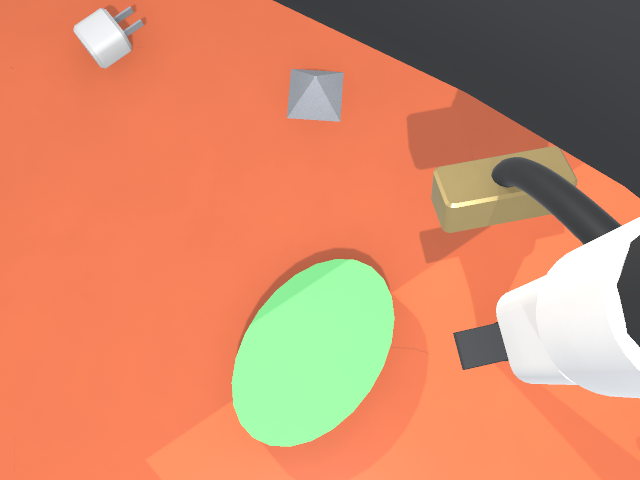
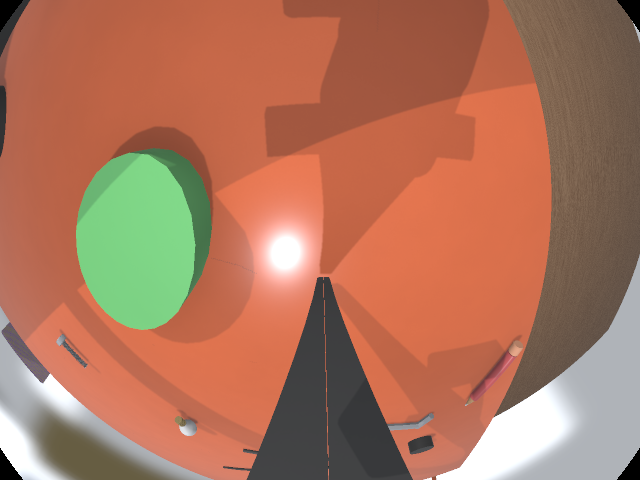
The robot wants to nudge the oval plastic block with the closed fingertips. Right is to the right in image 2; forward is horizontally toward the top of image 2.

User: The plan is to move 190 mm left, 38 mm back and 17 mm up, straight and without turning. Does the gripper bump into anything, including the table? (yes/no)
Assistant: yes

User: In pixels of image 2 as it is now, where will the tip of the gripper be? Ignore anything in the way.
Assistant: [86, 317]

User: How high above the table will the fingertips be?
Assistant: 23 mm

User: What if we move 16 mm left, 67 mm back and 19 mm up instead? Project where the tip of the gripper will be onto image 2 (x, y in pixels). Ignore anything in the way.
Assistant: [296, 384]

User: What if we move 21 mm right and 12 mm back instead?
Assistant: [362, 297]
